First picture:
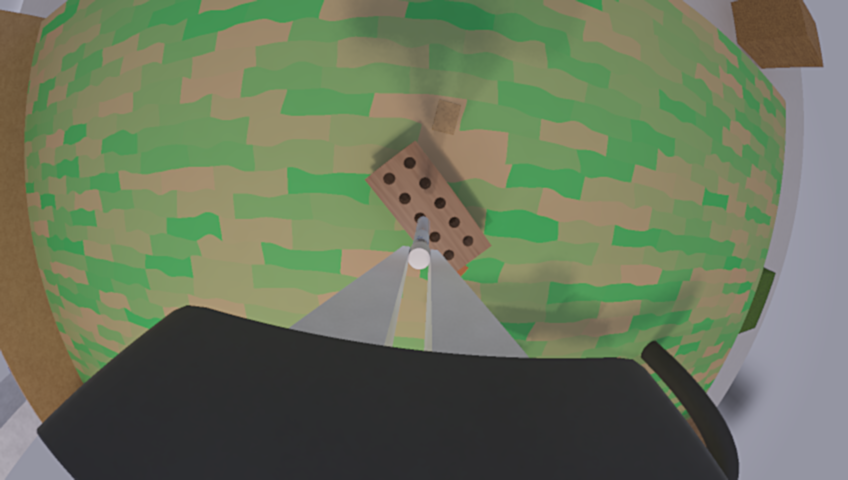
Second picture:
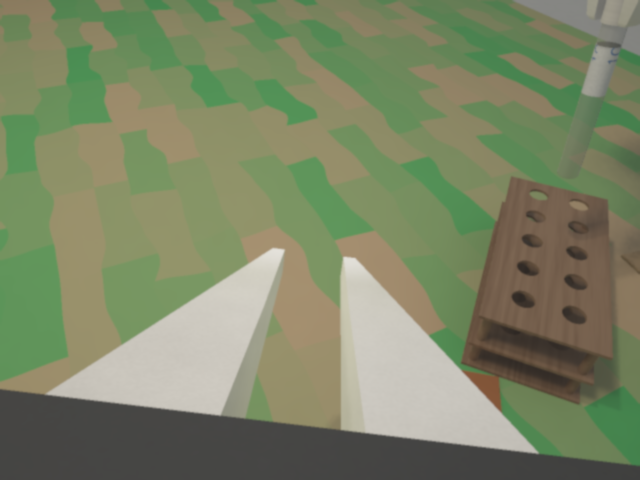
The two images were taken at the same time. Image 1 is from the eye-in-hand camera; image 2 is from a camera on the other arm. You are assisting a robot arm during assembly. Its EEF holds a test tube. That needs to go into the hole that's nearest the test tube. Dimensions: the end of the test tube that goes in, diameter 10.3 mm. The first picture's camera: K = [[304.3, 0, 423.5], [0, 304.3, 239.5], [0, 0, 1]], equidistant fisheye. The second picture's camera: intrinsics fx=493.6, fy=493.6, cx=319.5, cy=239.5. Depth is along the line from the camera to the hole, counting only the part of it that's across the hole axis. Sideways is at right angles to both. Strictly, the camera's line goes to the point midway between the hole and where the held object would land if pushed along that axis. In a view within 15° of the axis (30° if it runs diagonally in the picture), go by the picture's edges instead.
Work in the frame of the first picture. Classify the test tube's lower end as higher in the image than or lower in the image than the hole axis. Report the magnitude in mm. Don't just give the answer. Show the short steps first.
Tip at (423, 222), hole at (420, 218)
Gap along the axis ≈ 44.4 mm
Pushed straight in, it lands at (420, 211)
Its miss has a component of 6.2 px up in the image
Scale that way ≈ 0.99 px/mm
Offset = 6.2 / 0.99 = 6.3 mm
=> Higher, 6.3 mm
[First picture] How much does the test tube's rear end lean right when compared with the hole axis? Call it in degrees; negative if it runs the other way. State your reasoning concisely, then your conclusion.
Tip at (423, 222)
50 mm back along its center line: (421, 239)
If it were straight, that would be at (429, 239)
The difference has a component of 7.7 px left
At about 1.46 px/mm, that's 7.7 / 1.46 = 5.3 mm
Its rear end leans asin(5.3 / 50) = 6° that way, so its tip points right
=> -6
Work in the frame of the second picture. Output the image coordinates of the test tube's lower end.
(567, 174)
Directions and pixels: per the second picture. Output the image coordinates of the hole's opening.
(532, 240)
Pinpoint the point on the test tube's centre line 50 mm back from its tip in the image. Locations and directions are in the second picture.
(597, 80)
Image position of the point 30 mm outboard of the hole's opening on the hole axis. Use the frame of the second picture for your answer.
(549, 199)
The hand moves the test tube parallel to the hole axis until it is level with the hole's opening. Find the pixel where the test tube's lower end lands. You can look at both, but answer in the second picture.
(539, 237)
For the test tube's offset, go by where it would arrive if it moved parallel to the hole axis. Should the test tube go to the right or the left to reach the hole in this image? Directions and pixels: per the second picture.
The left
